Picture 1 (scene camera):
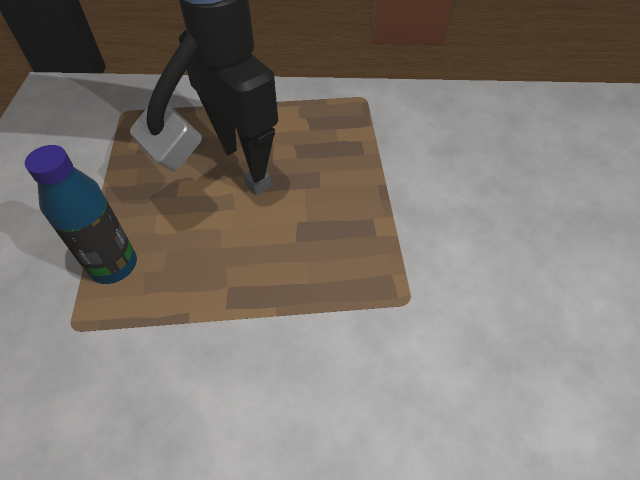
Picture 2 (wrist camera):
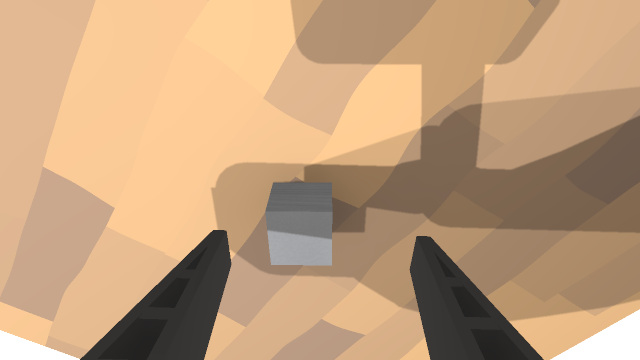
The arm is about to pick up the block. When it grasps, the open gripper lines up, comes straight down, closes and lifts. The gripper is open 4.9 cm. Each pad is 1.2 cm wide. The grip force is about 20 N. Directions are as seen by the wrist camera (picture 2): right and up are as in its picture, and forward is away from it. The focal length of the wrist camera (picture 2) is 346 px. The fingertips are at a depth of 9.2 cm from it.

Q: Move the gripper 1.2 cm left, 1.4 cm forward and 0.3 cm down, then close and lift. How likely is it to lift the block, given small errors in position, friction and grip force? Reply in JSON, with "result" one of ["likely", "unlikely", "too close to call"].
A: {"result": "unlikely"}

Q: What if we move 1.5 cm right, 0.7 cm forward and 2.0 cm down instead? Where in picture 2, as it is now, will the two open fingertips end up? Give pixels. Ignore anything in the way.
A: (286, 314) and (457, 319)
